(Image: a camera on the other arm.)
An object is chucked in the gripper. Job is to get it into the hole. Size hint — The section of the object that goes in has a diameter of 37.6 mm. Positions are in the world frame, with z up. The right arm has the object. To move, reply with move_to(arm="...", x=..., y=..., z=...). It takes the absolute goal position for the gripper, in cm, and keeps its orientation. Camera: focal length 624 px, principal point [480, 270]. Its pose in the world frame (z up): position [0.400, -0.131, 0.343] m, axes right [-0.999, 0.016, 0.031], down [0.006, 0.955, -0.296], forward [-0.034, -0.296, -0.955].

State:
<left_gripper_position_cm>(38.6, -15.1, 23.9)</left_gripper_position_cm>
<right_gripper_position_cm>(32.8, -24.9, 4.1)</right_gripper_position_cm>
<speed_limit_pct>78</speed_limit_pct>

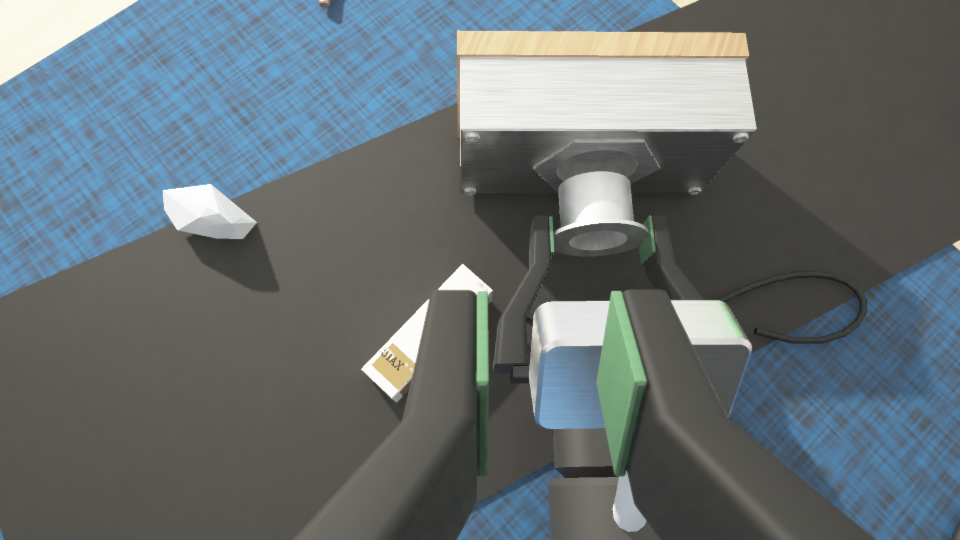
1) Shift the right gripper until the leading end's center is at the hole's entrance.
move_to(arm="right", x=32.6, y=-25.9, z=4.1)

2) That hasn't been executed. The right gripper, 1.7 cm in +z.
move_to(arm="right", x=32.8, y=-24.9, z=5.8)

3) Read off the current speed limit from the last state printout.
78%
